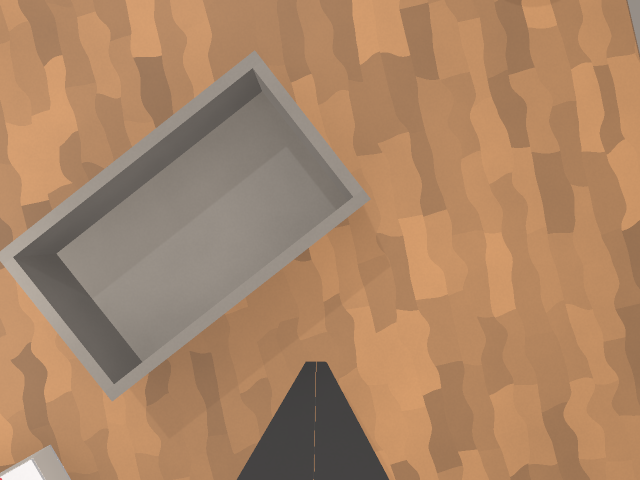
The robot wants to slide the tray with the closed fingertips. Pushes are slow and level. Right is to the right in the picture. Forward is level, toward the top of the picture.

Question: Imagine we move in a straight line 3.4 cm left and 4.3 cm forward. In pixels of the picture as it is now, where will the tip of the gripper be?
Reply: (216, 255)

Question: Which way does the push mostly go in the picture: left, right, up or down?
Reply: up

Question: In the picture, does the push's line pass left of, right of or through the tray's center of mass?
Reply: Through it

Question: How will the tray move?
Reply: It slides along with almost no turn.
